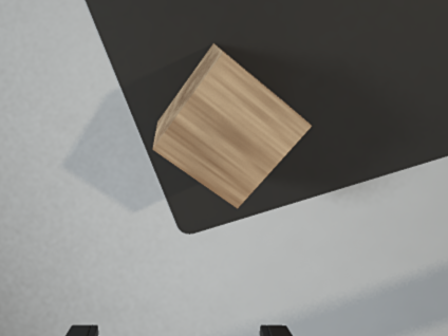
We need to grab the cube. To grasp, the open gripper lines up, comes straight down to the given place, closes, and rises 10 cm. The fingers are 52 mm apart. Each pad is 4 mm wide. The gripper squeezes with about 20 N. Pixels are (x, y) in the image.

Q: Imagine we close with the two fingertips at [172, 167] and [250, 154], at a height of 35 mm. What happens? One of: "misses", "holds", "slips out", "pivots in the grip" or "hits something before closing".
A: hits something before closing
